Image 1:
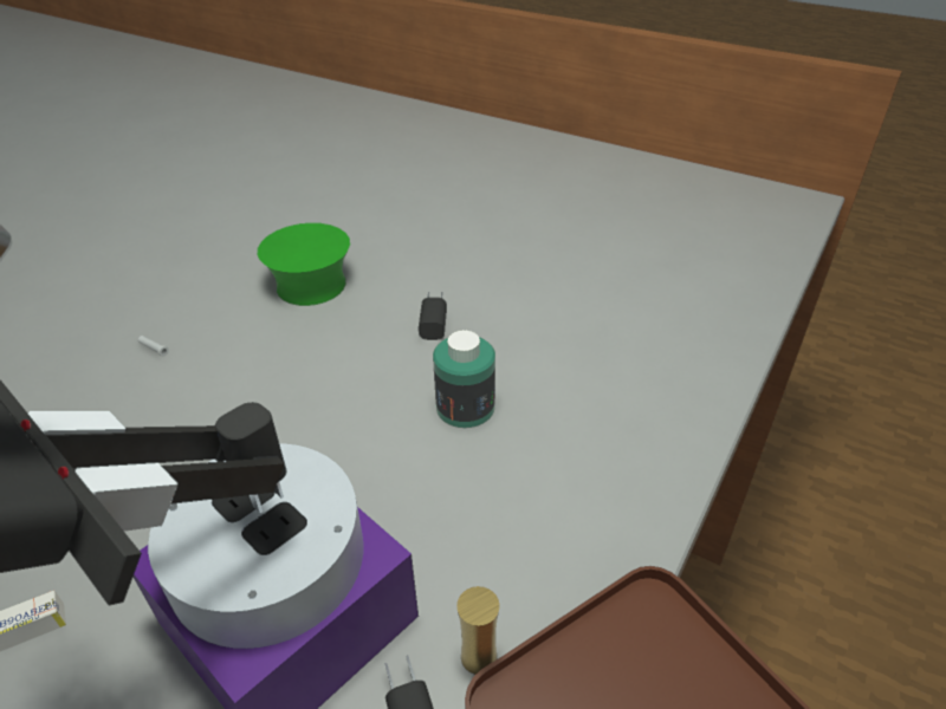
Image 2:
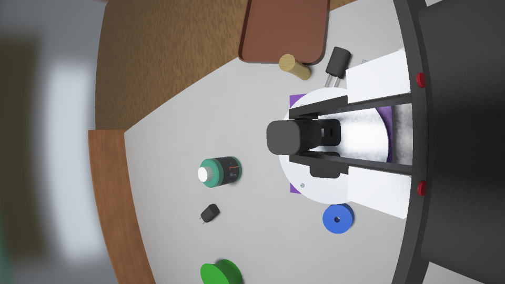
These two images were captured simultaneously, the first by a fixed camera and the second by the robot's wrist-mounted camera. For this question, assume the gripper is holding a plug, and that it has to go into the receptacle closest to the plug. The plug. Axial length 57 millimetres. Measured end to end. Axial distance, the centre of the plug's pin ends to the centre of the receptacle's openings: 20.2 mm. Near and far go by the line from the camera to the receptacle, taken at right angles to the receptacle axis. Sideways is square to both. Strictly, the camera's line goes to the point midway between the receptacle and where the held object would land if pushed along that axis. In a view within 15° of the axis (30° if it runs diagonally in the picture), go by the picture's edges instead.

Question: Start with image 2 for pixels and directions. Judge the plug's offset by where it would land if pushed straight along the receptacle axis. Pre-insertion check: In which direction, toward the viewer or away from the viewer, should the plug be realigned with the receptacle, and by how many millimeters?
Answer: Toward the viewer, 1.1 mm
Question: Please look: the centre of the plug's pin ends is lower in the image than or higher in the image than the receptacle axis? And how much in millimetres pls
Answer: Lower, 0.1 mm
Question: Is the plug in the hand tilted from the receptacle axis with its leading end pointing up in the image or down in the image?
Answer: Up
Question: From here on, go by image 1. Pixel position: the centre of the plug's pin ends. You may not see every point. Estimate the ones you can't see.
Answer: [268, 502]
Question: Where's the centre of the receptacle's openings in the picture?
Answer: [274, 527]
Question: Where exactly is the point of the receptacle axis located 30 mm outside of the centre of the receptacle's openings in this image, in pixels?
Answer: [263, 491]
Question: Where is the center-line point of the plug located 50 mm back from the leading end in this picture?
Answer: [246, 430]
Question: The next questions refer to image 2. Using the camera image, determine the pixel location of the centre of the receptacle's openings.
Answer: [324, 132]
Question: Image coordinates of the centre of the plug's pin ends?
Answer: [316, 132]
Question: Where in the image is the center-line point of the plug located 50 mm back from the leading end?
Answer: [287, 137]
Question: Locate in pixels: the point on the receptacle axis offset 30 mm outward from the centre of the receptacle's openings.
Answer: [313, 132]
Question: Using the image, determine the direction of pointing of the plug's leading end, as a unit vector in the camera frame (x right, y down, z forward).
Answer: [0.61, -0.08, 0.79]
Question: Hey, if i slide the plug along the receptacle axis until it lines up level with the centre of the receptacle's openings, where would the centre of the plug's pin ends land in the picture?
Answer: [323, 132]
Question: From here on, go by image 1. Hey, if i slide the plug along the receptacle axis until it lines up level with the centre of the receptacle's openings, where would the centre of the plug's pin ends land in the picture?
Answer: [276, 526]
